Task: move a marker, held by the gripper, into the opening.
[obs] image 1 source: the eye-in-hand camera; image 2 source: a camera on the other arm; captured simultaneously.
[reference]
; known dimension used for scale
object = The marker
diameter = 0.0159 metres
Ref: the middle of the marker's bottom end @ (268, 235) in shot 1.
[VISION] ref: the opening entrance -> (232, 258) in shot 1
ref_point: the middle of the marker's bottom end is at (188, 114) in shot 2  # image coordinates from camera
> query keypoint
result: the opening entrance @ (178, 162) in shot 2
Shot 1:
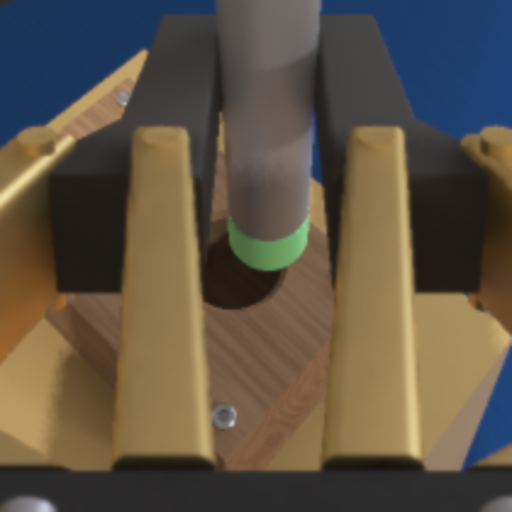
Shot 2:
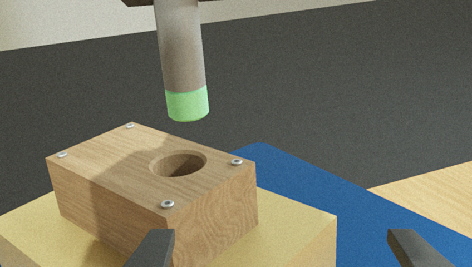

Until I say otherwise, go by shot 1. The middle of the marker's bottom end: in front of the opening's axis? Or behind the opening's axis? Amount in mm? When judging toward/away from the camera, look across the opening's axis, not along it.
8.5 mm in front

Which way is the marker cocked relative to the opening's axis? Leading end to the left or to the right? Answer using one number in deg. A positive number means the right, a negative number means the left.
0

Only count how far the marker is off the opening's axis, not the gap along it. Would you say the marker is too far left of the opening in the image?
No

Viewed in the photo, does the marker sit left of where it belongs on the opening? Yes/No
No
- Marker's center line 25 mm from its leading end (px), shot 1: (268, 166)
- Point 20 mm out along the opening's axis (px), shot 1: (230, 212)
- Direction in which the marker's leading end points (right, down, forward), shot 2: [0.07, 0.91, 0.41]
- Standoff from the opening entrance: 25.0 mm
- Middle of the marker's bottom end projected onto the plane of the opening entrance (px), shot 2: (195, 170)
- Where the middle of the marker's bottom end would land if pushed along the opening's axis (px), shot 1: (268, 293)
